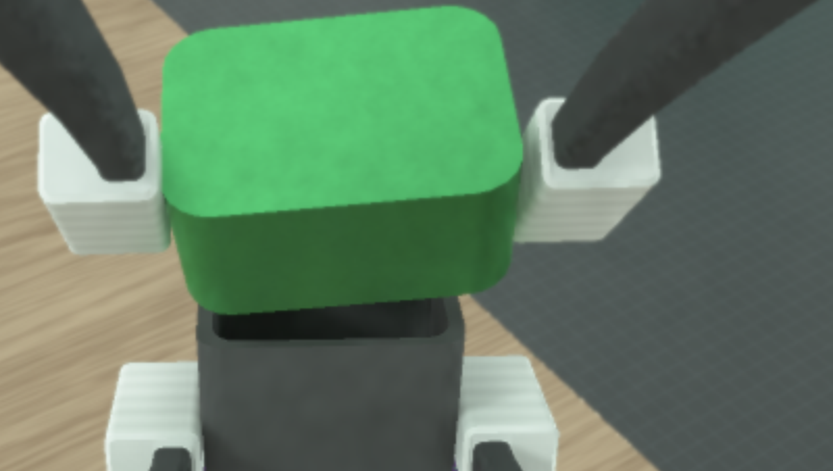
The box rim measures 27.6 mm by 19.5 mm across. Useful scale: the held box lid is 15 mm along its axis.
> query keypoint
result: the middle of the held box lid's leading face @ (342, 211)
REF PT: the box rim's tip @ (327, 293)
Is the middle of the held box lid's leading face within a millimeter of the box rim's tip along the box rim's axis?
No

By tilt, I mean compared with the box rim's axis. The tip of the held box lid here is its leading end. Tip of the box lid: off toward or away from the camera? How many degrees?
Away, 21°

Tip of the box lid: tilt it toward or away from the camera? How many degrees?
Toward, 21°

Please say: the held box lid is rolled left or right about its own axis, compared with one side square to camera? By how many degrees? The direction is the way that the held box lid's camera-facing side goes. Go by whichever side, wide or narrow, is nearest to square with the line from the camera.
Right, 1°

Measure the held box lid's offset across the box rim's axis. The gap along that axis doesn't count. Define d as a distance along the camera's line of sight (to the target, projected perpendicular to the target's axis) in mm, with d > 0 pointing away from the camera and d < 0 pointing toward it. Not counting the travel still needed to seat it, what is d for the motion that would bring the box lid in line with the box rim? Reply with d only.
2.5

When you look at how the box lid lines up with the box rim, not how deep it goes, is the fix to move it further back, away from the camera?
Yes
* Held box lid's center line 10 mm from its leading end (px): (337, 142)
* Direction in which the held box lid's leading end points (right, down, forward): [0.09, 0.55, 0.83]
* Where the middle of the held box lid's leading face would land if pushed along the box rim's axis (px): (340, 306)

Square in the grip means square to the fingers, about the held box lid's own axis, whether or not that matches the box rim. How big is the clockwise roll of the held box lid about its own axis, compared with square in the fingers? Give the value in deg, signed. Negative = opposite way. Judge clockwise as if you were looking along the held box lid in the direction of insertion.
0
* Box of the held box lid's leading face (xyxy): [185, 113, 518, 320]

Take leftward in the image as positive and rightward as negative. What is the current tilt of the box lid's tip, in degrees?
-4°

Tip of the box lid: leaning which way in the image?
Right
